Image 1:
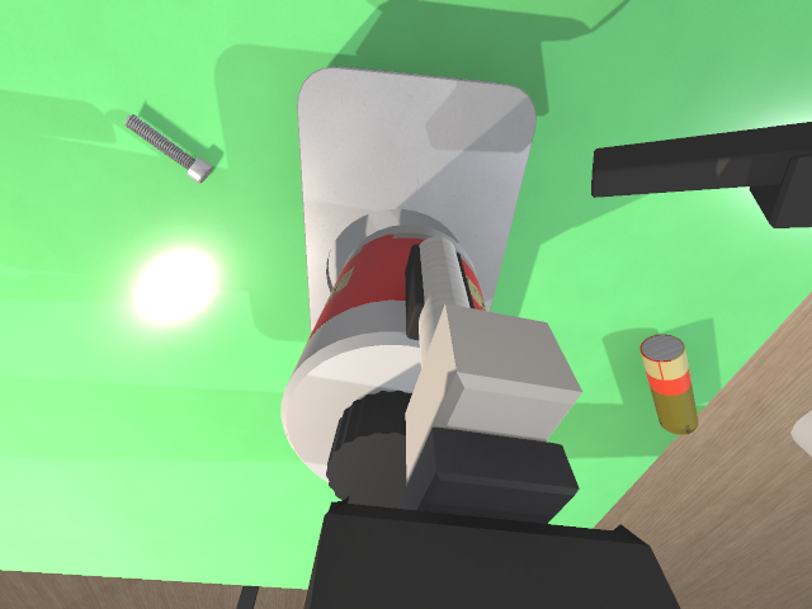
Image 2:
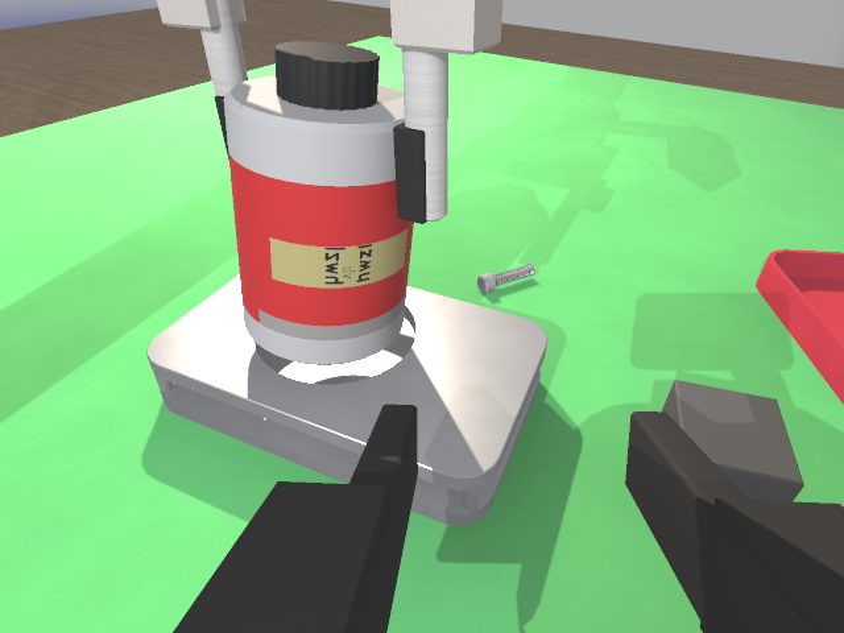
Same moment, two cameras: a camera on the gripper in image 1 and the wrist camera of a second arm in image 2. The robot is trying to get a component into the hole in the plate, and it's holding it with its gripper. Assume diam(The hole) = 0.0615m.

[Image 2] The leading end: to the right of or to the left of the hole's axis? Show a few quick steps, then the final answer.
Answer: Leading end at [325, 319], hole at [336, 328]
Gap along the axis ≈ 7.9 mm
Pushed straight in, it lands at [327, 335]
Its miss has a component of 9.9 px left
Scale that way ≈ 2.65 px/mm
Offset = 9.9 / 2.65 = 3.7 mm
Answer: left

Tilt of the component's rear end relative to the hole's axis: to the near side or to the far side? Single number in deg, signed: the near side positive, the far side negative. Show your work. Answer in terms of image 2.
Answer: Leading end at [325, 319]
50 mm back along its center line: [326, 190]
If it were straight, that would be at [312, 193]
The difference has a component of 2.1 px to the far side
At about 1.33 px/mm, that's 2.1 / 1.33 = 1.6 mm
Its rear end leans asin(1.6 / 50) = 2° that way, so its leading end points to the near side
Answer: -2

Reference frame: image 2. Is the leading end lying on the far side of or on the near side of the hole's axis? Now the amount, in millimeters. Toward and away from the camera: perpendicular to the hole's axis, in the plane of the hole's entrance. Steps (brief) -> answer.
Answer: Image 2: leading end at [325, 319], hole at [336, 328]
Image 1: leading end at [409, 288], hole at [396, 277]
Let g be the gap along the axis, d the offset away from image 2's camera, and s the offset to the right in image 2
s ≈ -3.7 mm
In image 2 it looks 3.8 mm out along the axis: 0.79 g + 0.62 d + 0.01 s = 3.8
In image 1 it looks 5.2 mm across the axis (right is positive): -0.87 d - 0.5 s = 5.2
Solving: g = 7.9 mm, d = -3.9 mm
Answer: near side, 3.9 mm
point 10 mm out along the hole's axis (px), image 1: [396, 288]
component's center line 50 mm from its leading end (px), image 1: [402, 361]
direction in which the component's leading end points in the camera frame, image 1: [0.05, -0.49, 0.87]
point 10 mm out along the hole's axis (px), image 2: [334, 307]
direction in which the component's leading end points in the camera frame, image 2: [-0.11, 0.82, 0.57]
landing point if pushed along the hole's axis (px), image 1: [408, 279]

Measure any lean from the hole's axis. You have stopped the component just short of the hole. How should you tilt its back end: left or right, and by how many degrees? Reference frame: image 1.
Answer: Right, 4°

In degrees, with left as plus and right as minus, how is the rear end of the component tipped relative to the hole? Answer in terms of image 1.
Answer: +4°
